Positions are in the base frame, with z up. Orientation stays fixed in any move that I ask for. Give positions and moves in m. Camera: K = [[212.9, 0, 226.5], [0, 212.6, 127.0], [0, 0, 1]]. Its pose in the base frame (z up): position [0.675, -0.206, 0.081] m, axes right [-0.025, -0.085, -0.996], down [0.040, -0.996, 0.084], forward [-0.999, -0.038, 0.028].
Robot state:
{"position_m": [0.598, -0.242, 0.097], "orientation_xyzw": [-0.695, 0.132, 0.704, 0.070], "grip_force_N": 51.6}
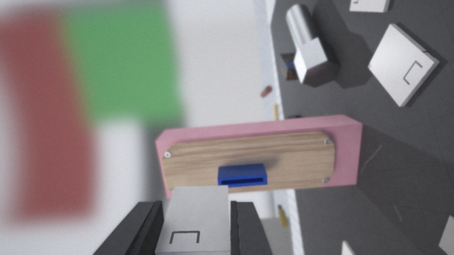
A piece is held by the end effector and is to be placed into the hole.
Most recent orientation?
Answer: [-0.695, 0.132, 0.704, 0.070]

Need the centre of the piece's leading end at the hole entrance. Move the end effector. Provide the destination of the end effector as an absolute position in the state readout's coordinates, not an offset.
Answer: [0.569, -0.249, 0.078]
